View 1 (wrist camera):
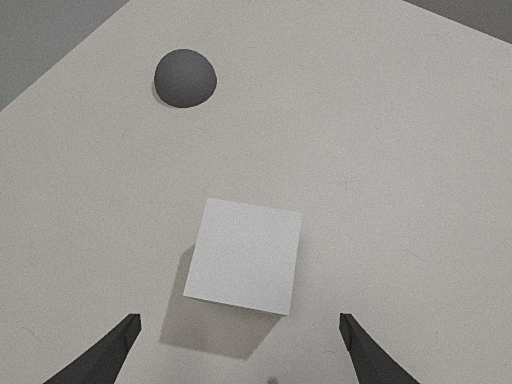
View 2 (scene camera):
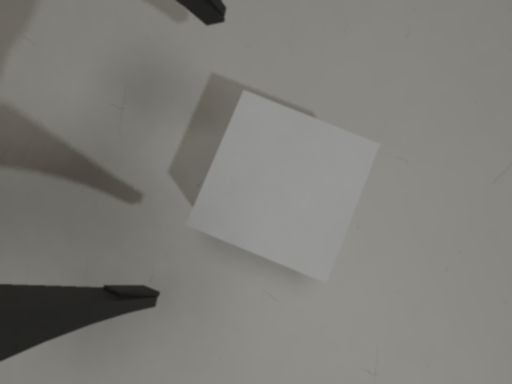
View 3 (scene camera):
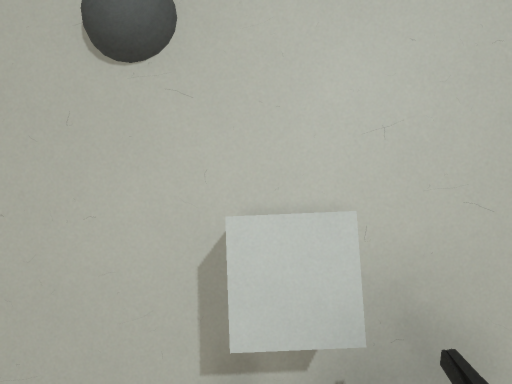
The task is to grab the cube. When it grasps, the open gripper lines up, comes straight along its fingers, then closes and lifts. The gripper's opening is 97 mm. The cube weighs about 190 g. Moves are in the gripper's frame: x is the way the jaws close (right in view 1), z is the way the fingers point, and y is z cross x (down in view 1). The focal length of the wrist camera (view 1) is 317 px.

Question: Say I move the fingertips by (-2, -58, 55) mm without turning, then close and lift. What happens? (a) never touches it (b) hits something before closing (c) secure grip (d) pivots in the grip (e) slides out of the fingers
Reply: a

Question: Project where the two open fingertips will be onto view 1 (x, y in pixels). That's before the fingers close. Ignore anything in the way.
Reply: (162, 183) and (319, 182)

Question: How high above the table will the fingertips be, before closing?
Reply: 66 mm
